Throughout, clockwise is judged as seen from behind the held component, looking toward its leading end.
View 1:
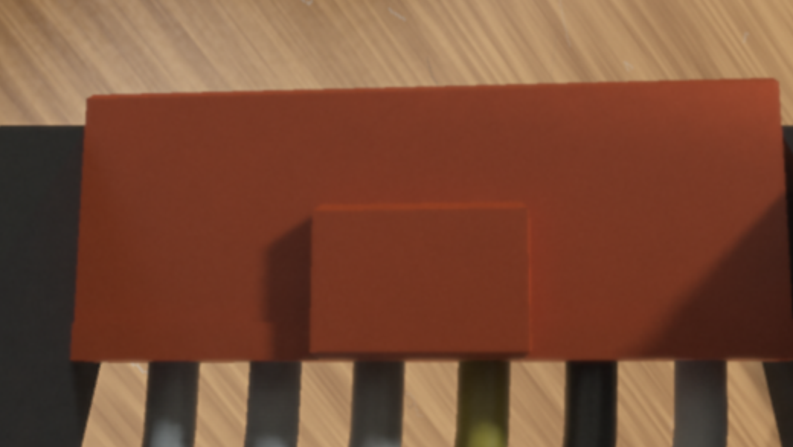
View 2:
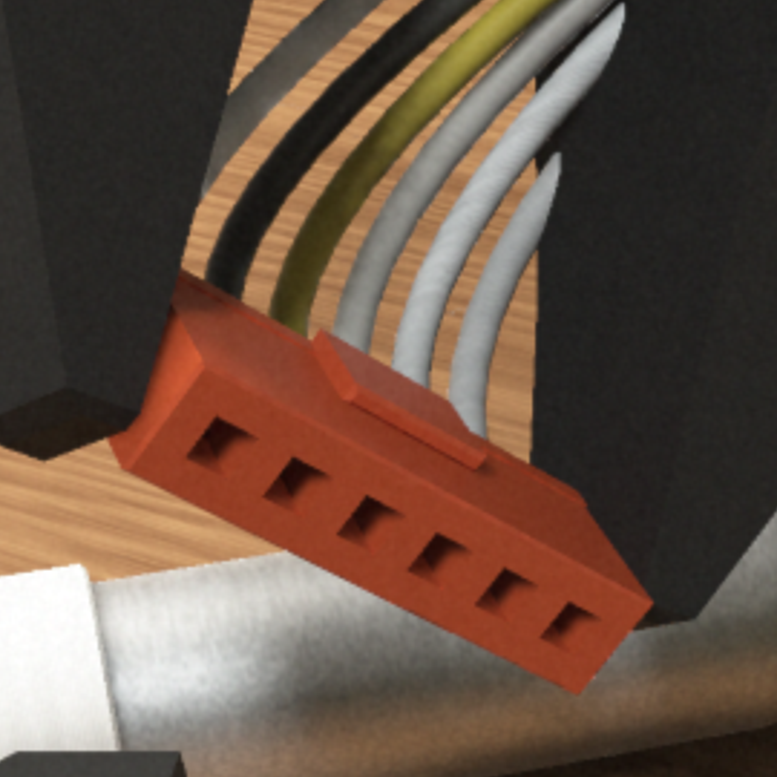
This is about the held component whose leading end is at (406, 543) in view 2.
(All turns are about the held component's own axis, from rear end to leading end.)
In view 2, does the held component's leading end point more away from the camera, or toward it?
Toward
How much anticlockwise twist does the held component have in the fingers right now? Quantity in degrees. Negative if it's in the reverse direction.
6.7
